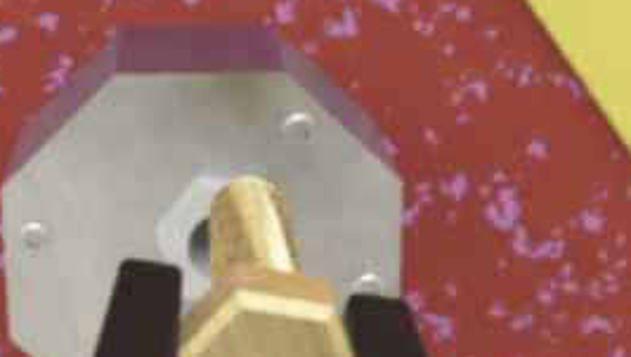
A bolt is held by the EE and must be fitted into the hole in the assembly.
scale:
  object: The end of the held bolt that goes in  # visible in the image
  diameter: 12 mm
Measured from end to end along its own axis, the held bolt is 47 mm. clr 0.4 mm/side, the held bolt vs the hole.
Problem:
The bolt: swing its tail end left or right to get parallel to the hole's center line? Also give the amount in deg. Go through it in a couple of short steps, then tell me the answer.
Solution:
Tip at (248, 213)
30 mm back along its center line: (260, 309)
If it were straight, that would be at (260, 309)
The difference has a component of 0.0 px right
At about 8.06 px/mm, that's 0.0 / 8.06 = 0.0 mm
Its tail end leans asin(0.0 / 30) = 0° that way
Answer: 0 degrees
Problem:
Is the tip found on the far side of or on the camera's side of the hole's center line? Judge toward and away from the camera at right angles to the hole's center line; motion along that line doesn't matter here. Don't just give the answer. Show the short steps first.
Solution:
Tip at (248, 213), hole at (225, 247)
Gap along the axis ≈ 20.3 mm
Pushed straight in, it lands at (241, 163)
Its miss has a component of 81.7 px towards the camera
Scale that way ≈ 5.65 px/mm
Offset = 81.7 / 5.65 = 14.5 mm
Answer: camera's side
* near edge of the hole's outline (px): (221, 212)
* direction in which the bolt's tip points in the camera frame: [0.01, -0.27, 0.96]
